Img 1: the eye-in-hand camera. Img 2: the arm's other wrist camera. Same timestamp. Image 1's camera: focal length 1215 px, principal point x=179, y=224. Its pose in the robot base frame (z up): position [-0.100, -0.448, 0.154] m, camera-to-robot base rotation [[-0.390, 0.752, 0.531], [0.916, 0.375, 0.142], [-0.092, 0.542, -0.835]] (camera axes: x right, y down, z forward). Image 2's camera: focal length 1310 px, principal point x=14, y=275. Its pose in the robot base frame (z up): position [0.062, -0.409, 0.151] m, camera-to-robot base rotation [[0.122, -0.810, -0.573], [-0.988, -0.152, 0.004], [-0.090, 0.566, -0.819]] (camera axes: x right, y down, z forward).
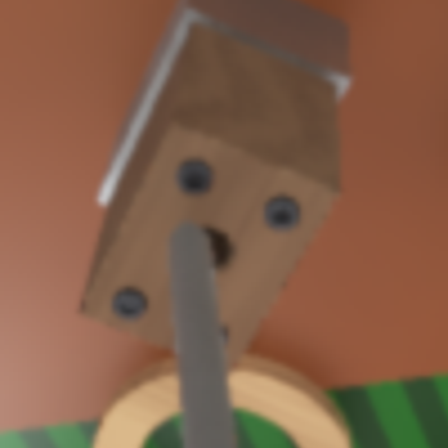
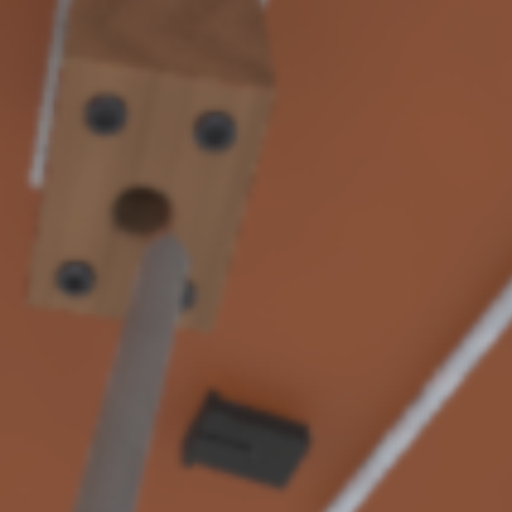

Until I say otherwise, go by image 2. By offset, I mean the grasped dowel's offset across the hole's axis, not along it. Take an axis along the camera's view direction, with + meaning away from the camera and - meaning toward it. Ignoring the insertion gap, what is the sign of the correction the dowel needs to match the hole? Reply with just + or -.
-
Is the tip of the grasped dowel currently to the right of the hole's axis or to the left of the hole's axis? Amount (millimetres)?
3.3 mm right
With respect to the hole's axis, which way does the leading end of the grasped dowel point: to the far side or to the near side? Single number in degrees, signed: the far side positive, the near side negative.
-1
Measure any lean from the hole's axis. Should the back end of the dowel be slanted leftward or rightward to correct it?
It should be slanted rightward.
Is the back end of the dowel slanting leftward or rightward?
It slants leftward.
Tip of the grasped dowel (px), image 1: x=187, y=229
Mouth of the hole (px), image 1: x=207, y=251
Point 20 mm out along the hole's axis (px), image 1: x=194, y=348
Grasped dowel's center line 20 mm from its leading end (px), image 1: x=197, y=328
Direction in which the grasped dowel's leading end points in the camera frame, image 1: [-0.05, -0.55, 0.83]
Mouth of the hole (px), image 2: x=140, y=214
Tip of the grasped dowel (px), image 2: x=169, y=243
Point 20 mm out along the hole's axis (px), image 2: x=138, y=319
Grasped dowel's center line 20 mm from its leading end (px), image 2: x=142, y=354
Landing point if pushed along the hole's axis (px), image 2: x=169, y=238
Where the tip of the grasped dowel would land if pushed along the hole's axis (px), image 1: x=187, y=224
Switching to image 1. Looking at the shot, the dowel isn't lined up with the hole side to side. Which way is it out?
Left
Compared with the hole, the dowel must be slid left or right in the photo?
Right
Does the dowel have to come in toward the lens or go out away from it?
out
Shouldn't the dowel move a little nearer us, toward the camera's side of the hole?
No
